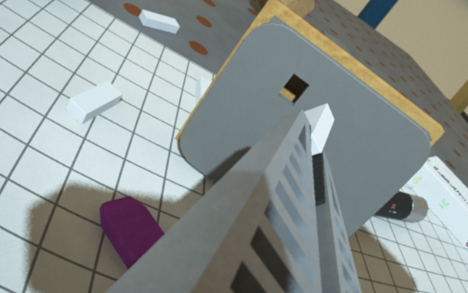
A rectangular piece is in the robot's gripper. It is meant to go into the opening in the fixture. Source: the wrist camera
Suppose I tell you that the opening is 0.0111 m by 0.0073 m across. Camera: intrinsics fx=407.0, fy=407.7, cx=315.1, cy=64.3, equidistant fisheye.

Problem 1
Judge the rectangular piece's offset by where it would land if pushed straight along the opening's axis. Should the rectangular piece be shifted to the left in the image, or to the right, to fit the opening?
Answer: It should be shifted to the left.
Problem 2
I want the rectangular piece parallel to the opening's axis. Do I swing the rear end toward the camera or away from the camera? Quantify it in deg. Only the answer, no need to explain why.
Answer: 2 deg away
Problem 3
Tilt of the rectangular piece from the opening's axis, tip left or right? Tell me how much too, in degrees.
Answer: 6 deg right
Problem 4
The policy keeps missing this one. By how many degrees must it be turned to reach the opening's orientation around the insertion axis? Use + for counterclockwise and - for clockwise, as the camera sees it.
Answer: 29°
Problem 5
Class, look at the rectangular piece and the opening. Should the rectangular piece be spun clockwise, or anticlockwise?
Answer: anticlockwise
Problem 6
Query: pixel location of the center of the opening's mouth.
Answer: (293, 90)
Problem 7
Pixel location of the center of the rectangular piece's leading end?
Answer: (317, 115)
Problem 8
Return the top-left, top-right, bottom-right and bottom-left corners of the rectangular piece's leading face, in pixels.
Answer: (300, 112), (327, 102), (334, 119), (307, 128)
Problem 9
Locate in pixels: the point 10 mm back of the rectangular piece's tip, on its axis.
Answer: (312, 126)
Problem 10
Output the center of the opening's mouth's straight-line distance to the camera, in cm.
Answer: 15.4 cm
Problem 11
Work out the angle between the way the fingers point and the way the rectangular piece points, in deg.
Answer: 12
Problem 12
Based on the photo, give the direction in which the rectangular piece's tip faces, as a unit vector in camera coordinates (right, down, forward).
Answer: [0.17, -0.20, 0.96]
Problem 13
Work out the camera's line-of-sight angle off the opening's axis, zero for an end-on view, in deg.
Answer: 21
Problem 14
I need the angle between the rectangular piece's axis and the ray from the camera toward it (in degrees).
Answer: 21
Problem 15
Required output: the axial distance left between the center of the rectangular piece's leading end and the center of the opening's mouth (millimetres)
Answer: 20
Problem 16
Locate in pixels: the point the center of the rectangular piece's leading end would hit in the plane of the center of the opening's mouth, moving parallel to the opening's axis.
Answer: (322, 95)
